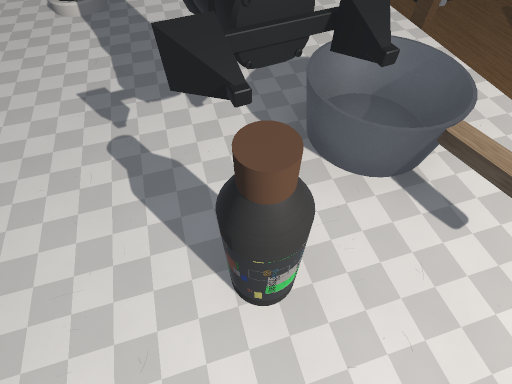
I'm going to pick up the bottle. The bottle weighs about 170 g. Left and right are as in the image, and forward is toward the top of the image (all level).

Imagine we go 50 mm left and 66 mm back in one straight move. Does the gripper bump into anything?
Yes.
